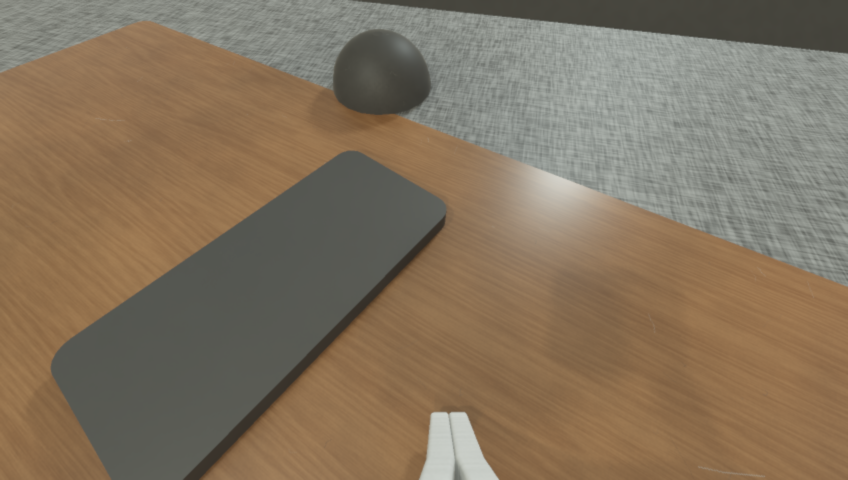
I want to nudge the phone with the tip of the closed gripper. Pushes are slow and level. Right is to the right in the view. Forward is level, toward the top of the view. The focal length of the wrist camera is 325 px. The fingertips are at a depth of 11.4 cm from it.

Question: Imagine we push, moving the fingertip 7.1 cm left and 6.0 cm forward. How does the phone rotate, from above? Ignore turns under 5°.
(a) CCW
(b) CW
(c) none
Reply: c

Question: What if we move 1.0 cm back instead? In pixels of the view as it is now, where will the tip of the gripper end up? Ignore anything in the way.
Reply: (450, 465)

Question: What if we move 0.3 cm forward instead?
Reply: (448, 420)

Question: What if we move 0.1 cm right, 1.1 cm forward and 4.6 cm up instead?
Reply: (464, 358)
